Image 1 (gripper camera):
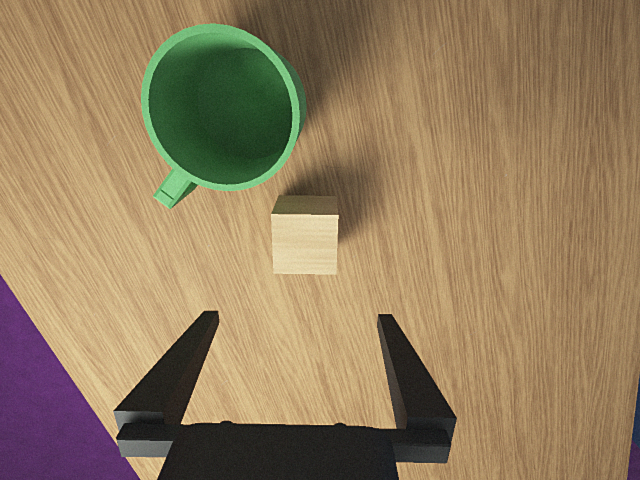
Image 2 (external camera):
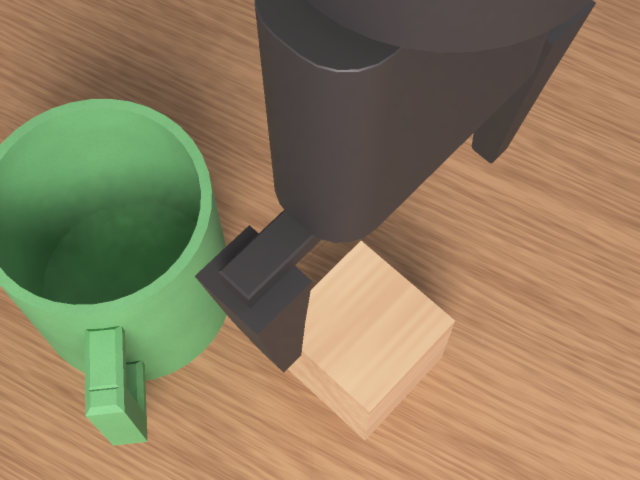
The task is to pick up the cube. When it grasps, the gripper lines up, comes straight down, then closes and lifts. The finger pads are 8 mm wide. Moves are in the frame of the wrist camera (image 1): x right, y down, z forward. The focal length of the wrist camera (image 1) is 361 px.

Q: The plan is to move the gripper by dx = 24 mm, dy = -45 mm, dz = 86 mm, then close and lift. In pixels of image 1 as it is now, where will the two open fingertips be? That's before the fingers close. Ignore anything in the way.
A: (284, 229) and (391, 231)

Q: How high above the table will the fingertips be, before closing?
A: 20 mm

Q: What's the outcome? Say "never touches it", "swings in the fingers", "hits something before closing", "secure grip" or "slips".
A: hits something before closing

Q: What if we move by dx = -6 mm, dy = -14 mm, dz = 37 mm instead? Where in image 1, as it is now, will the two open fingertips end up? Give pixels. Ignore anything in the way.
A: (226, 279) and (357, 282)

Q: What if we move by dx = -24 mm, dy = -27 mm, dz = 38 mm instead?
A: (196, 256) and (327, 259)

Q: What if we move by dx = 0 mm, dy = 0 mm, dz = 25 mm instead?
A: (231, 306) and (370, 309)
